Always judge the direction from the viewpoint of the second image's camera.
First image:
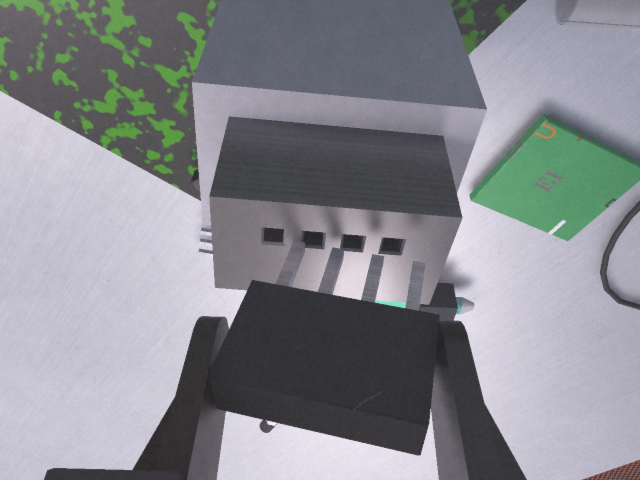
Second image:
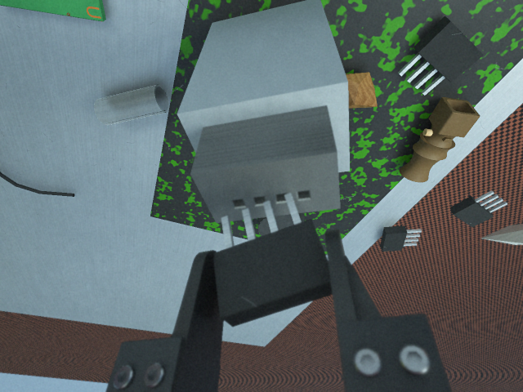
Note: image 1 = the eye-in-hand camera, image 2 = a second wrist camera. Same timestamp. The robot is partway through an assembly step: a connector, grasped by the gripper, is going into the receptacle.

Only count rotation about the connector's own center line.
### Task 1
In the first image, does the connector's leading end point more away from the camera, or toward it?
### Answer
Away
